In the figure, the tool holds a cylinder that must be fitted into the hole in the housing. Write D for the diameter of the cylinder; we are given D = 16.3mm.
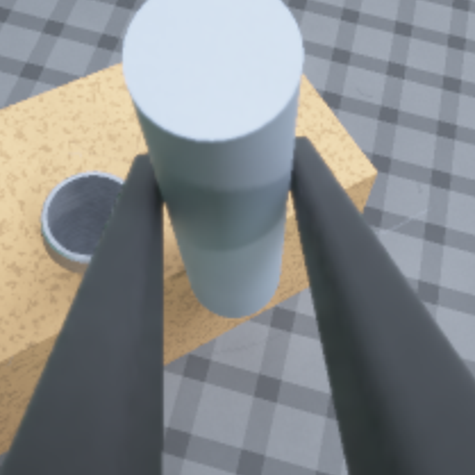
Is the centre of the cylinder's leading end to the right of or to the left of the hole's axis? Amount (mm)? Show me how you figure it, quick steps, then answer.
Lower end at x=234, y=270, hole at x=92, y=214
Gap along the axis ≈ 5.2 mm
Pushed straight in, it lands at x=231, y=283
Its miss has a component of 144.9 px to the right
Scale that way ≈ 5.45 px/mm
Offset = 144.9 / 5.45 = 26.6 mm
Answer: Right, 26.6 mm
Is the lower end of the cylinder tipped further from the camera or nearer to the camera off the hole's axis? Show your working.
If it were straight, the cylinder would be seen about 27° from end-on
It's seen about 11° from end-on
Its upper end leans 27 - 11 = 16° nearer to the camera, so its lower end points further from the camera
Answer: Further
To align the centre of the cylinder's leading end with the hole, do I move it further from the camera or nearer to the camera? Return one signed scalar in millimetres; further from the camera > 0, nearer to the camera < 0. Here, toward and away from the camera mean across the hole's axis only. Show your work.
Lower end at x=234, y=270, hole at x=92, y=214
Gap along the axis ≈ 5.2 mm
Pushed straight in, it lands at x=231, y=283
Its miss has a component of 59.4 px nearer to the camera
Scale that way ≈ 5.04 px/mm
Offset = 59.4 / 5.04 = 11.8 mm
Answer: 11.8
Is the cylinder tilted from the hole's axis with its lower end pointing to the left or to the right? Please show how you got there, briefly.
Lower end at x=234, y=270
50 mm back along its center line: x=226, y=192
If it were straight, that would be at x=269, y=105
The difference has a component of 39.3 px to the left
At about 7.38 px/mm, that's 39.3 / 7.38 = 5.3 mm
Its upper end leans asin(5.3 / 50) = 6° that way, so its lower end points to the right
Answer: Right
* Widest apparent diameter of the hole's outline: 90 px
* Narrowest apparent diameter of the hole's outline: 79 px
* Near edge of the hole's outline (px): x=86, y=255
